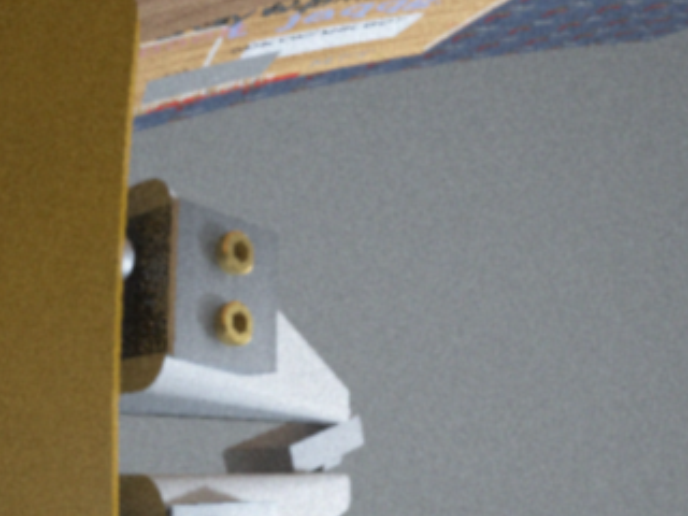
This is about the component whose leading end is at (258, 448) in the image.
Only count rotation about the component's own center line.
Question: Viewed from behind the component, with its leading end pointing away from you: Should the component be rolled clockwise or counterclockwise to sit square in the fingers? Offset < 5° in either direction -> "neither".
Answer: clockwise

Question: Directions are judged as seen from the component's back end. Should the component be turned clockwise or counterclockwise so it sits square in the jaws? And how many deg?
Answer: clockwise, 17°
